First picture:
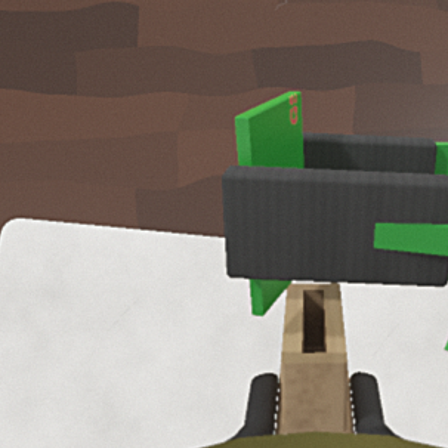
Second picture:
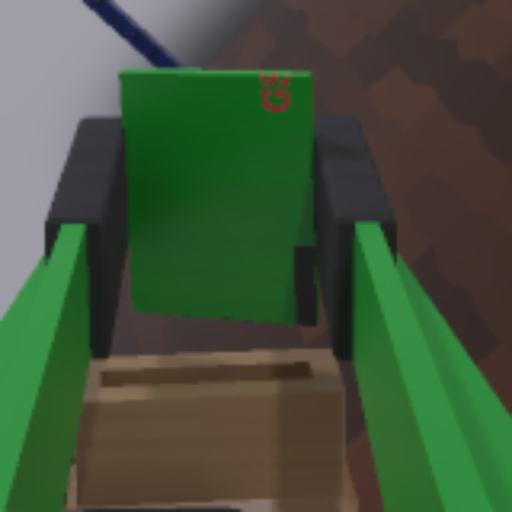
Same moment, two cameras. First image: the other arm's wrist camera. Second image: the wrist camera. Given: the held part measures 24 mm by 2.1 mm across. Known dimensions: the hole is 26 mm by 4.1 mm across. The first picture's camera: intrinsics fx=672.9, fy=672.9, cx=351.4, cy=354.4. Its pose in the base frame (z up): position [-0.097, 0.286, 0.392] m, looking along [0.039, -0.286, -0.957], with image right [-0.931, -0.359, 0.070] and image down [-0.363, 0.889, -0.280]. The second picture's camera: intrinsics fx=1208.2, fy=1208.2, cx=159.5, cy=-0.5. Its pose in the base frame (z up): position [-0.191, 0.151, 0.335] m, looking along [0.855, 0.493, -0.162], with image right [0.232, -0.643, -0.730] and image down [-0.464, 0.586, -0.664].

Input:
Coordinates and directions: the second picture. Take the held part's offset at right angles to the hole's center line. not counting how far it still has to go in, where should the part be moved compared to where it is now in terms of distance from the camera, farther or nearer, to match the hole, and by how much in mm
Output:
nearer, 5.9 mm
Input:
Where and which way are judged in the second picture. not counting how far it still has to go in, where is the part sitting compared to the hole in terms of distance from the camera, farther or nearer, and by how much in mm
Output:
farther, 5.9 mm
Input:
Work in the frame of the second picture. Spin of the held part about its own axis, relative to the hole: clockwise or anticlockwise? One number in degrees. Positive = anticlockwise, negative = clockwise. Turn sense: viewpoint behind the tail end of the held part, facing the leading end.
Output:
-18
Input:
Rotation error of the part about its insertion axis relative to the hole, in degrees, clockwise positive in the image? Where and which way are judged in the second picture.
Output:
+18
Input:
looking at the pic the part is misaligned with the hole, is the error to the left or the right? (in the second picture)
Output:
to the right
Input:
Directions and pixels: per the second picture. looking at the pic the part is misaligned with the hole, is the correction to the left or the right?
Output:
to the left
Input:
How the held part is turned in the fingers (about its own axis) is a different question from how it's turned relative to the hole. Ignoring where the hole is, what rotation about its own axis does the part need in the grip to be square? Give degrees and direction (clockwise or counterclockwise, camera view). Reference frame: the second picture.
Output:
14° counterclockwise
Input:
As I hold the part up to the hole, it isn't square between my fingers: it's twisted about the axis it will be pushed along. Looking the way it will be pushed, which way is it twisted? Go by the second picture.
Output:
Clockwise
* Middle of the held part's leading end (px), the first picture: [282, 288]
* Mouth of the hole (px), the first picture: [313, 318]
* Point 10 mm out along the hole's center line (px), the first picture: [313, 267]
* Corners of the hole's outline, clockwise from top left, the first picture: [303, 290], [324, 290], [326, 352], [301, 353]
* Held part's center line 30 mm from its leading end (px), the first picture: [271, 116]
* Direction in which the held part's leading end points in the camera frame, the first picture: [0.00, 0.87, 0.50]
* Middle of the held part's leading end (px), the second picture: [224, 316]
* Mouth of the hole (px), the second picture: [206, 374]
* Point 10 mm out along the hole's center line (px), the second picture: [203, 298]
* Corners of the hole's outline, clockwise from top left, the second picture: [101, 370], [309, 361], [314, 378], [100, 387]
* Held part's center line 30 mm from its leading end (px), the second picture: [214, 87]
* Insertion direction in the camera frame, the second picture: [0.04, 0.98, 0.19]
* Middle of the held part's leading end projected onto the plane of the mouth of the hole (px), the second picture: [225, 351]
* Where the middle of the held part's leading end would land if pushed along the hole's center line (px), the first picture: [282, 312]
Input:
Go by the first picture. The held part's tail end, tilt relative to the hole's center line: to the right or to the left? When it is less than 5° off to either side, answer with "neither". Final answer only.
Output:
neither
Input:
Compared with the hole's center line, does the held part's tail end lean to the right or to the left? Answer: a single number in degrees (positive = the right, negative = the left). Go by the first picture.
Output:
-1
